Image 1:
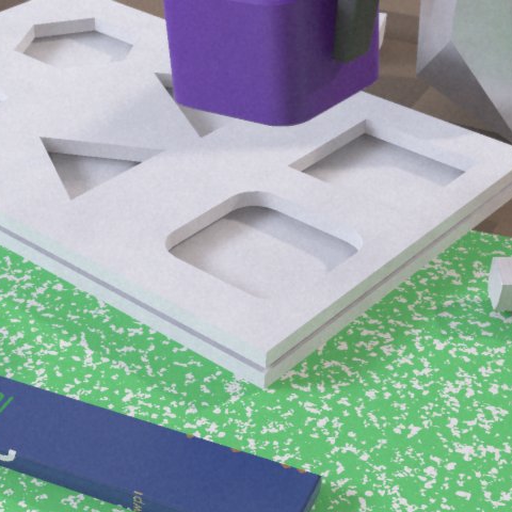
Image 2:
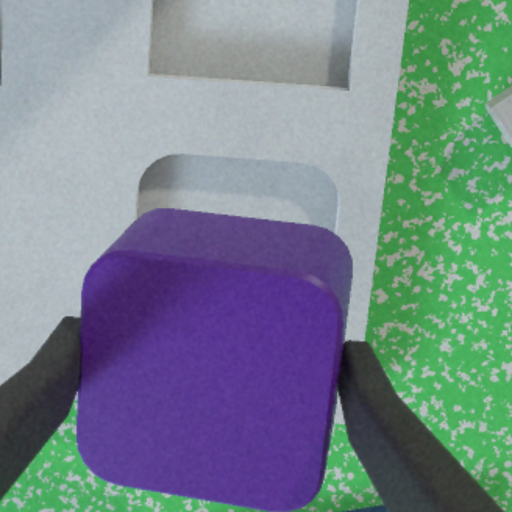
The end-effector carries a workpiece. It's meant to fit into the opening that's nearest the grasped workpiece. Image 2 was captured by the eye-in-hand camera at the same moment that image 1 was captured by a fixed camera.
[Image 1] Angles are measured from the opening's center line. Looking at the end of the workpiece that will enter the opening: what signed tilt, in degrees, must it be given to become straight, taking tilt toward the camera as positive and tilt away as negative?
-5°
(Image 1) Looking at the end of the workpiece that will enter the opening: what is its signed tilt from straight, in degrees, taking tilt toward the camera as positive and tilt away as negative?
5°
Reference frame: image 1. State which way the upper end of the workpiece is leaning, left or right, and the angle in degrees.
Left, 7 degrees
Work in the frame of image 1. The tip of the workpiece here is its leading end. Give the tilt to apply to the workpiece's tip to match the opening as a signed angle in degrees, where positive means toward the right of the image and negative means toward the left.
-7°
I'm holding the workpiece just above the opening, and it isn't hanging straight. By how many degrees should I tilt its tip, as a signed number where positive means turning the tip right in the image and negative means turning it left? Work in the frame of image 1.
-7°
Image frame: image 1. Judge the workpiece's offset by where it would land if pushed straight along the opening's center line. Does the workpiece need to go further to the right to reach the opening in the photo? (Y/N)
N
